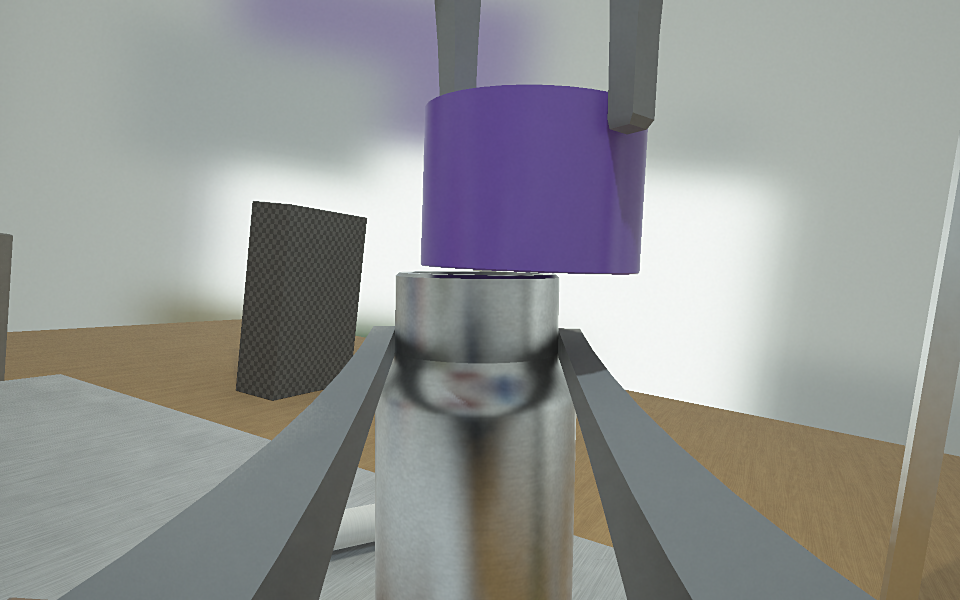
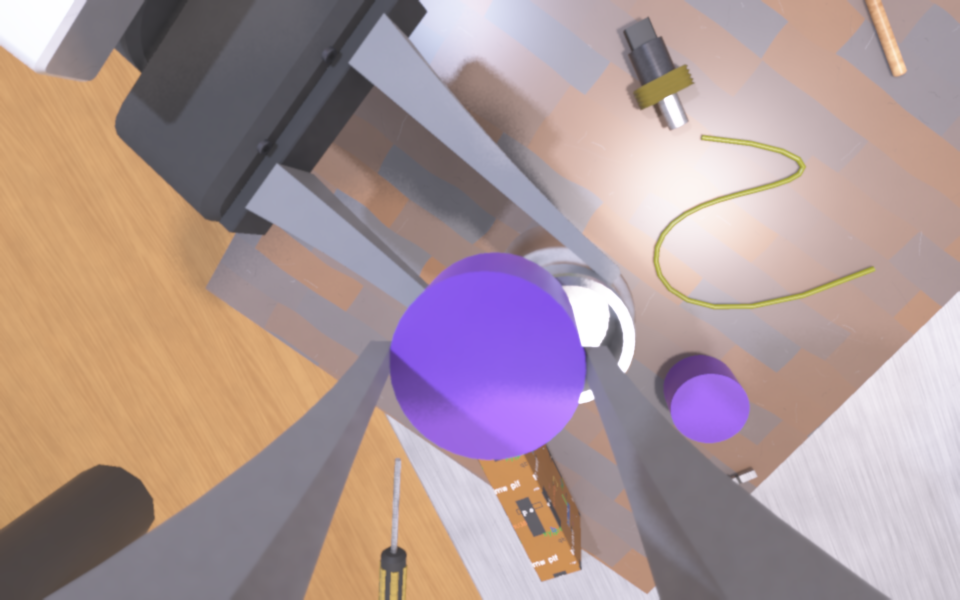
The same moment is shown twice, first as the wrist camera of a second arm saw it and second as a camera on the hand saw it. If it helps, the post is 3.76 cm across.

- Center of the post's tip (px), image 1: [477, 272]
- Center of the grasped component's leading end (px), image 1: [528, 269]
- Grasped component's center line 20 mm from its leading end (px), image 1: [532, 169]
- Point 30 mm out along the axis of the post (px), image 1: [479, 141]
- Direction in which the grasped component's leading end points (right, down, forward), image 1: [-0.04, 1.00, 0.08]
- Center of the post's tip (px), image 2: [566, 341]
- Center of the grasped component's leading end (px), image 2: [495, 332]
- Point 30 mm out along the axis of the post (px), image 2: [575, 376]
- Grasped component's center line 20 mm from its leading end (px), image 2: [489, 354]
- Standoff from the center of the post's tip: 1.3 mm
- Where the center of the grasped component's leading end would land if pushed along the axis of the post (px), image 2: [495, 331]
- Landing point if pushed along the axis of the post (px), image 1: [528, 275]
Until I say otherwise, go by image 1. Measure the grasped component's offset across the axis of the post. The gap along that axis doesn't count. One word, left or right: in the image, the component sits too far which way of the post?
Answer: right
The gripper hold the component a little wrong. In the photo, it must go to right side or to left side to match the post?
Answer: Left side
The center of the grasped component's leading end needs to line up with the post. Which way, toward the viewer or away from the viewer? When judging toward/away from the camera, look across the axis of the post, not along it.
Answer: Away
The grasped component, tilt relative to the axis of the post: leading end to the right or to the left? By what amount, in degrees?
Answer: Left, 1 degree
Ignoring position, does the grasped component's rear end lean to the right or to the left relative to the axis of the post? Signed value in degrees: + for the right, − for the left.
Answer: 1
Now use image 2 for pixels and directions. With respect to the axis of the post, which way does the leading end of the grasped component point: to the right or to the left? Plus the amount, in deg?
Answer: Right, 1 degree
